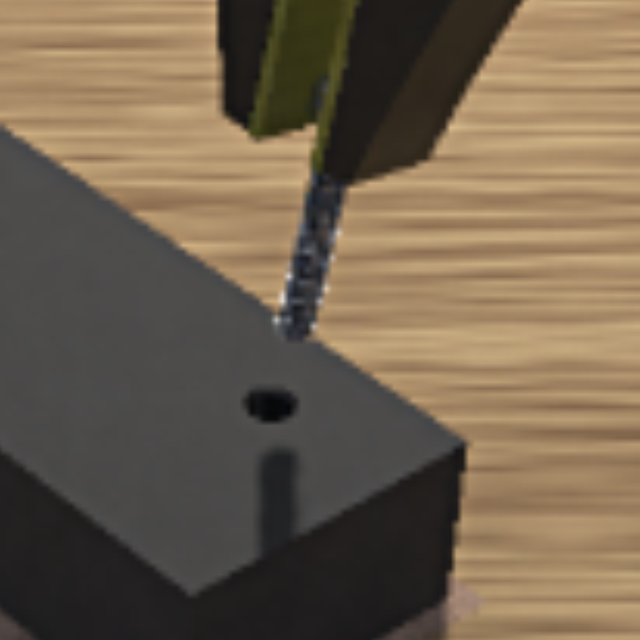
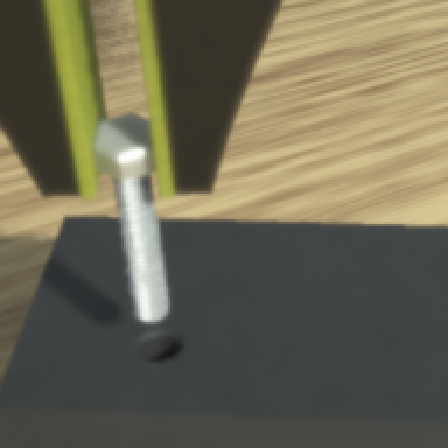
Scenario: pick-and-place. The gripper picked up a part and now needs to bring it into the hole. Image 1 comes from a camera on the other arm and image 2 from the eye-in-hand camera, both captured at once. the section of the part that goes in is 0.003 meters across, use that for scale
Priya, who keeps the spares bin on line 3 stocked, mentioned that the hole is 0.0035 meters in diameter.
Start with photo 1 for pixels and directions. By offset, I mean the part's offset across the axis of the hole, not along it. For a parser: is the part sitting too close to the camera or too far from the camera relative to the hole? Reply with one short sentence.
It is too far from the camera.
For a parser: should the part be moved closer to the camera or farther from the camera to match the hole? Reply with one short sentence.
It should be moved closer to the camera.
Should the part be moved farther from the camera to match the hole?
No
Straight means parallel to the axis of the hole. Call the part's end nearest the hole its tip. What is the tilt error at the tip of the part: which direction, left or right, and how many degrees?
Left, 7.2°
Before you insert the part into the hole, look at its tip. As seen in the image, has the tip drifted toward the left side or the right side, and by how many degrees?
The left side, 7.2 degrees
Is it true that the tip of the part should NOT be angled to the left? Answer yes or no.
yes
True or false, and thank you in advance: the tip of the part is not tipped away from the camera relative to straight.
True
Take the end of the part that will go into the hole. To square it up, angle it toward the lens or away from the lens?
Away from the lens
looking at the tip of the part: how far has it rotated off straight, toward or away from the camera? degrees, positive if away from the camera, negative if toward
-9.0°
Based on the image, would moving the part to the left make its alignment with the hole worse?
No
